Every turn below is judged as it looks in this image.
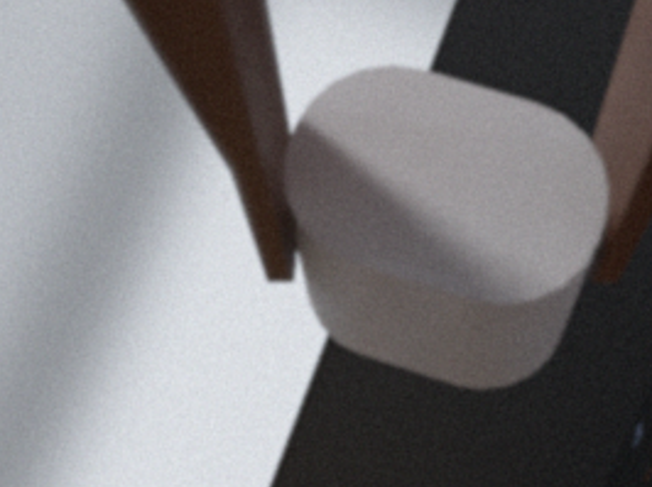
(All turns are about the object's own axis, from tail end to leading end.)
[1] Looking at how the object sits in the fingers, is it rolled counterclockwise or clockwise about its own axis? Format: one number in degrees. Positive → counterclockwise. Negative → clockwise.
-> -18.6
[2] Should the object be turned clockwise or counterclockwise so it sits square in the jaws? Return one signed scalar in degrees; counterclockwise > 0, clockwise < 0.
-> 18.6
